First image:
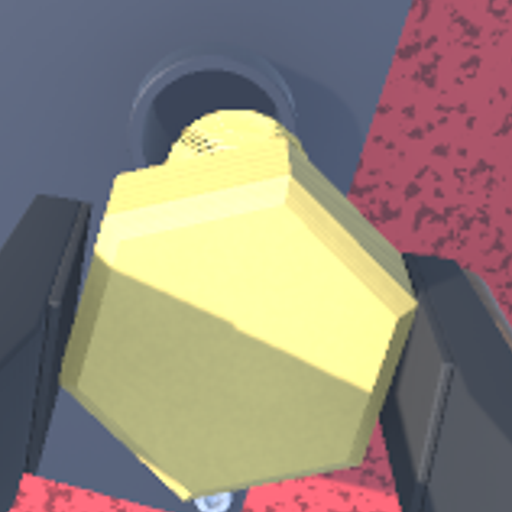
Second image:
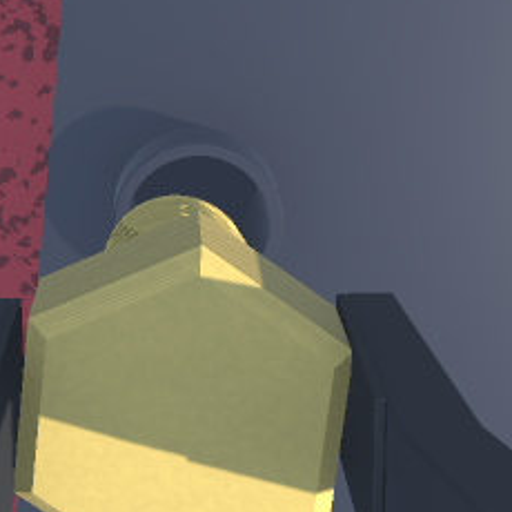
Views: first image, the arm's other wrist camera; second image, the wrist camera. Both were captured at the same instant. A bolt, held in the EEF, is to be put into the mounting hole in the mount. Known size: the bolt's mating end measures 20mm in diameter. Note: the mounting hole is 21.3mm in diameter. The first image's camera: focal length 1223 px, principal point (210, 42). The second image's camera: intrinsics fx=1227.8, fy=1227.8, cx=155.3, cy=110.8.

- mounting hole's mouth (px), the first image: (212, 139)
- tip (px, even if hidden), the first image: (236, 176)
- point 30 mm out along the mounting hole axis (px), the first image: (208, 210)
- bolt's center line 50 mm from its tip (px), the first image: (235, 351)
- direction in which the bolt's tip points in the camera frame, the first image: [0.02, -0.23, 0.97]
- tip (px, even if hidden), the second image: (175, 262)
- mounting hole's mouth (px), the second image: (198, 225)
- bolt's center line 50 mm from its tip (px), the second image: (181, 430)
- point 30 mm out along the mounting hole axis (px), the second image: (204, 299)
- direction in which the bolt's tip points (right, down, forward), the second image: [0.00, -0.20, 0.98]
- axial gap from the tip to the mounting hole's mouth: 15.7 mm
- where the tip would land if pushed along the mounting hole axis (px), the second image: (174, 226)
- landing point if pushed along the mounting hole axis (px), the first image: (236, 142)
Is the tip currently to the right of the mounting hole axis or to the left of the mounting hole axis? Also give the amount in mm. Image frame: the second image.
left, 3.5 mm
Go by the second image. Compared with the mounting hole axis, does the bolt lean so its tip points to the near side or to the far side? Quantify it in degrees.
far side, 1 deg
